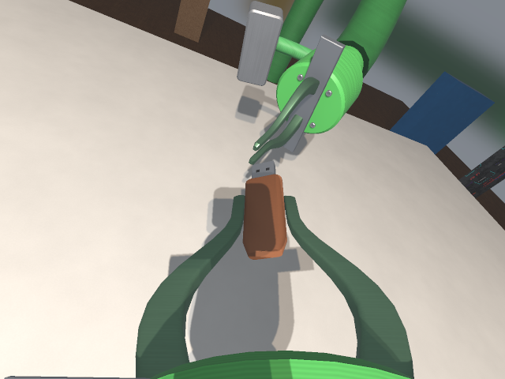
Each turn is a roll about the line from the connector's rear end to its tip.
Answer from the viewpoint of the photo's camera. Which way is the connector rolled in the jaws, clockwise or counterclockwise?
Counterclockwise
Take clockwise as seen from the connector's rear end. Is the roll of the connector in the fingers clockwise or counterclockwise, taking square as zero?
Counterclockwise
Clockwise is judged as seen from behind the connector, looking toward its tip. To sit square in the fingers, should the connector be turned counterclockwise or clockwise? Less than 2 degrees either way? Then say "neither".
Clockwise
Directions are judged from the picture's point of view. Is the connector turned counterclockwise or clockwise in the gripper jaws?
Counterclockwise
